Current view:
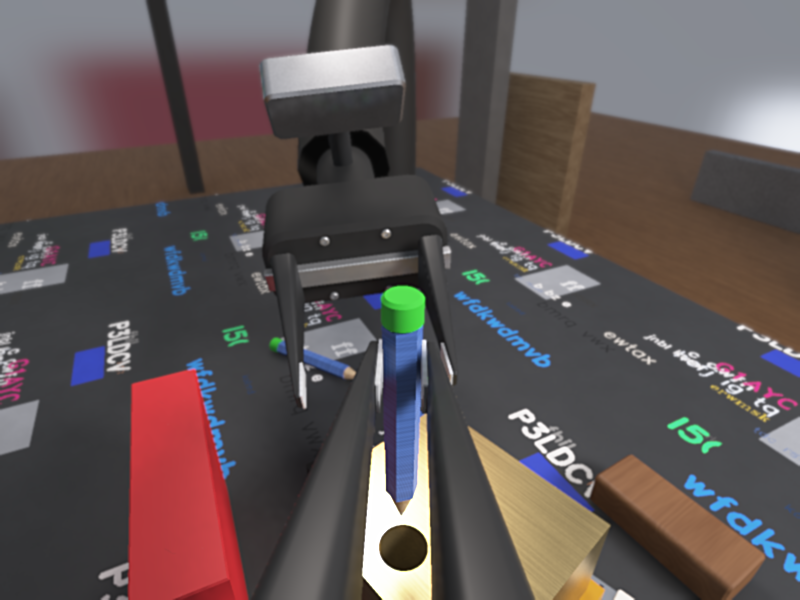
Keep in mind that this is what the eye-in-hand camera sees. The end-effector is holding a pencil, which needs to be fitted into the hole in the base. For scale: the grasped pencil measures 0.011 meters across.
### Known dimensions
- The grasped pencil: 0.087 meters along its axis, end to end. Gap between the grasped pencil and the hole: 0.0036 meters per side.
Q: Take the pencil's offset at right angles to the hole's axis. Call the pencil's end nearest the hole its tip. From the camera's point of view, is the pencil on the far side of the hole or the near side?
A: The far side
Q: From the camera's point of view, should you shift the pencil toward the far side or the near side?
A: The near side
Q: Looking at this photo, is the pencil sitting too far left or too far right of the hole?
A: It's sitting too far left.
